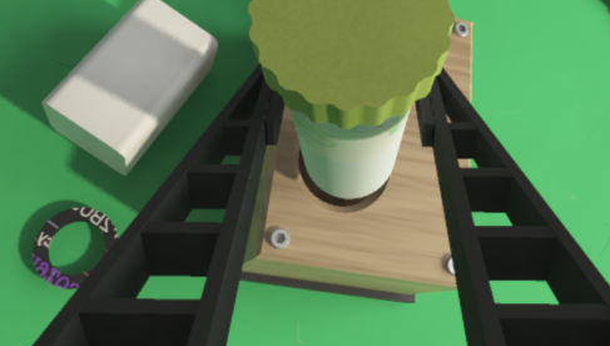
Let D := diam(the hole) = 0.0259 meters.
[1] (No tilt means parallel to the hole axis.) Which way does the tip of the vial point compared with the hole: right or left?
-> Right
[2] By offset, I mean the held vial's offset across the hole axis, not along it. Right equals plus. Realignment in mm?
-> 1.0 mm
